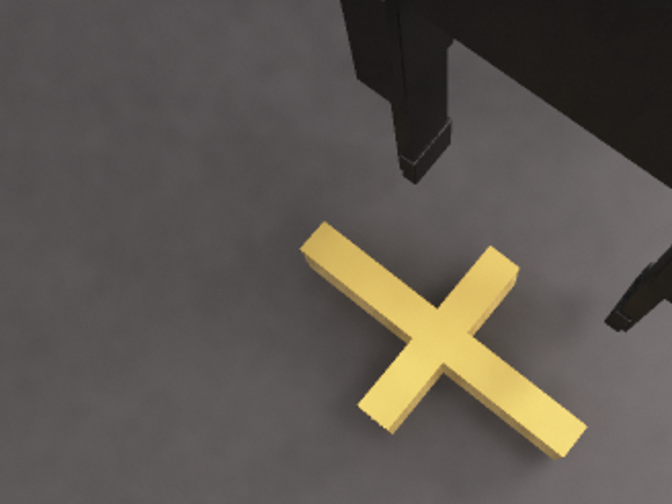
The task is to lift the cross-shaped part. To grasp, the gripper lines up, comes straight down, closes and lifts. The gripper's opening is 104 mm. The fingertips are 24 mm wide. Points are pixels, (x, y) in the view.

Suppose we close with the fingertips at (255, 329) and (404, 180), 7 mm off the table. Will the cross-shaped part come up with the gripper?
Yes
